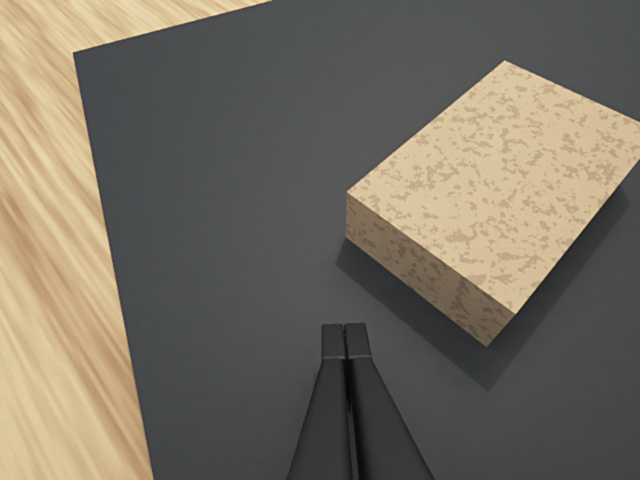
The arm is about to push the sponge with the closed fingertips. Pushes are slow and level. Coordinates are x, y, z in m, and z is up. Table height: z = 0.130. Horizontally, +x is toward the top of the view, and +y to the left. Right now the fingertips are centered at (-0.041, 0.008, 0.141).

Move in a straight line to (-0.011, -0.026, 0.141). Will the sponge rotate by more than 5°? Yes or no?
No

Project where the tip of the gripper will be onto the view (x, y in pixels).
(442, 260)
